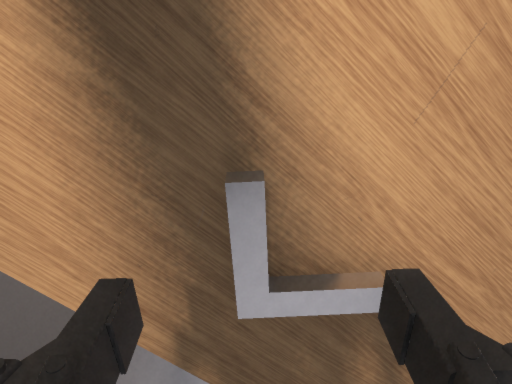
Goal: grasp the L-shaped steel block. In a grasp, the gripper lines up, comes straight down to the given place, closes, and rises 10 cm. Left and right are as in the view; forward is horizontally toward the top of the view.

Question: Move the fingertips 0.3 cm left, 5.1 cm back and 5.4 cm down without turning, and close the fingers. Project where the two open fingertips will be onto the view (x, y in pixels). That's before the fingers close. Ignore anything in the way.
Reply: (175, 300) and (327, 295)

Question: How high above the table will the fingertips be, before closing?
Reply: 0.8 cm

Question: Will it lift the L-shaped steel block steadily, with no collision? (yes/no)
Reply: no

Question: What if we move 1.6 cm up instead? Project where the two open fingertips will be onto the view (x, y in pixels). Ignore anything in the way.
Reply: (123, 338) and (398, 329)

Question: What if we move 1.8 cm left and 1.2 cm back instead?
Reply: (94, 326) and (327, 318)

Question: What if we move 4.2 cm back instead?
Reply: (154, 380) and (364, 373)

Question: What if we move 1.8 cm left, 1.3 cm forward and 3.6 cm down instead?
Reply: (117, 219) and (315, 212)

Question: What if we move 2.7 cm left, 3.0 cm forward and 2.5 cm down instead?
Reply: (73, 195) and (299, 188)
